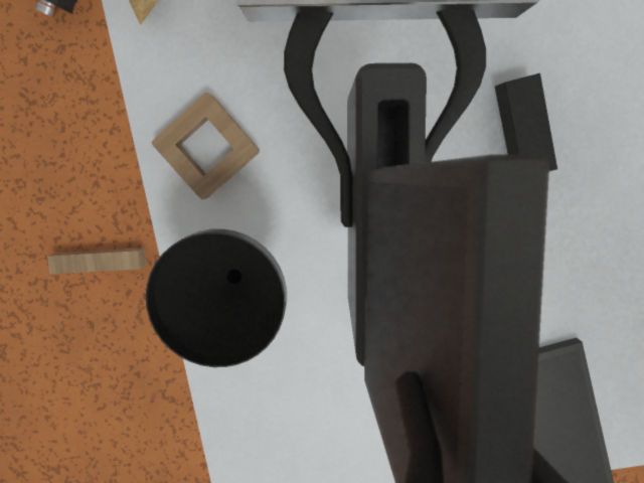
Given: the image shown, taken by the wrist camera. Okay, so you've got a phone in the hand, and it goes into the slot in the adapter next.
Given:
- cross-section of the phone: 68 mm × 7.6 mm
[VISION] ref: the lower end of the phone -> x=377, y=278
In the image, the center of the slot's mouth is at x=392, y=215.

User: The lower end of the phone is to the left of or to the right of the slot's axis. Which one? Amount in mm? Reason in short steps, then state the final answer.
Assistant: Tip at x=377, y=278, slot at x=392, y=215
Gap along the axis ≈ 2.1 mm
Pushed straight in, it lands at x=376, y=276
Its miss has a component of 14.2 px to the left
Scale that way ≈ 3.19 px/mm
Offset = 14.2 / 3.19 = 4.5 mm
So: 4.5 mm left

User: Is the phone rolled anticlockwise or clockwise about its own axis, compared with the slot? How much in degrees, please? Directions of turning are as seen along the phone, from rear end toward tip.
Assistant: 1° clockwise

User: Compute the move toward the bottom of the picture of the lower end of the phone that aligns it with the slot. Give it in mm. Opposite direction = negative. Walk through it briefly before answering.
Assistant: Tip at x=377, y=278, slot at x=392, y=215
Gap along the axis ≈ 2.1 mm
Pushed straight in, it lands at x=376, y=276
Its miss has a component of 61.6 px toward the bottom of the picture
Scale that way ≈ 3.13 px/mm
Offset = 61.6 / 3.13 = 19.7 mm
So: -19.7

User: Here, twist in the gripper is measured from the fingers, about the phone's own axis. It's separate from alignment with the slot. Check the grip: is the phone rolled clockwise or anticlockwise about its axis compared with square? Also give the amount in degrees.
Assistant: 1° clockwise

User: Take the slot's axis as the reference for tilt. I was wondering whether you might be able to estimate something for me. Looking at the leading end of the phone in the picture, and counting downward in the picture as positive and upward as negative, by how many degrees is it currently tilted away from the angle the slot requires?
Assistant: +3°

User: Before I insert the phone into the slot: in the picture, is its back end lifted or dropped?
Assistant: Lifted

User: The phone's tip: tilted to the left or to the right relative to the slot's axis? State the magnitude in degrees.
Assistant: 3° left

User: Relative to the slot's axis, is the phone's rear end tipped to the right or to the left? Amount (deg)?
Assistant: 3° right

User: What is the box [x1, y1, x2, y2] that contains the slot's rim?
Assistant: [376, 99, 409, 322]

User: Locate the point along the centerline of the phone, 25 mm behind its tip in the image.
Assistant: x=390, y=296

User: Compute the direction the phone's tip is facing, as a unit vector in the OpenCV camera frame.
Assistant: [-0.04, -0.12, 0.99]

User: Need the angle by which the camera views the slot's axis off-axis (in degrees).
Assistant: 10

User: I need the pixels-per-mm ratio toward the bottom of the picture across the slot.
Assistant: 3.2
